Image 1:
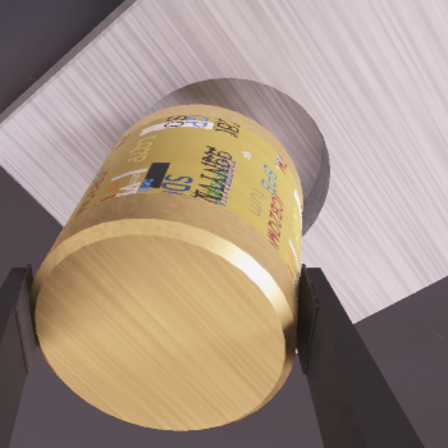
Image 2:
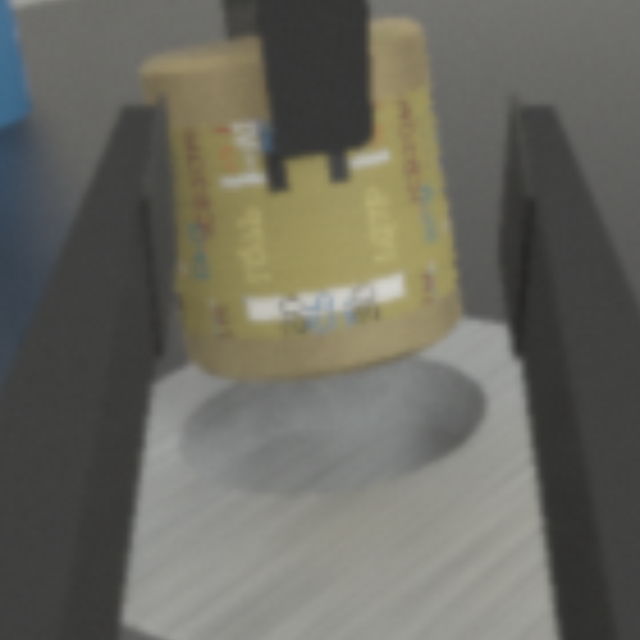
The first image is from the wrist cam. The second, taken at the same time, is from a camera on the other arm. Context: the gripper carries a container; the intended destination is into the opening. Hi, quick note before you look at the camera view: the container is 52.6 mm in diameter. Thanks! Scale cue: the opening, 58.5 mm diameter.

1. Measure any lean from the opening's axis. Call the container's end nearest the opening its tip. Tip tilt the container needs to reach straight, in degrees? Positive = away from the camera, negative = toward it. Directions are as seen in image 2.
+8°
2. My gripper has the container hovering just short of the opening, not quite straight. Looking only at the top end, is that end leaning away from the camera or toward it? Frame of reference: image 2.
Away from the camera.
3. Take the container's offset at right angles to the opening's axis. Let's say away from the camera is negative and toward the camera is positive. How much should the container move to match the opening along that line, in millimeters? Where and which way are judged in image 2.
+6.4 mm
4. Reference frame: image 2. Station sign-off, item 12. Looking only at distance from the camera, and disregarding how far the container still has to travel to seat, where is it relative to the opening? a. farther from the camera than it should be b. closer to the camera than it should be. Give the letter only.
a
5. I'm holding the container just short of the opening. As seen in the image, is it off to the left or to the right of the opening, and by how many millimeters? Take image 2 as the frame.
To the right, 0.9 mm
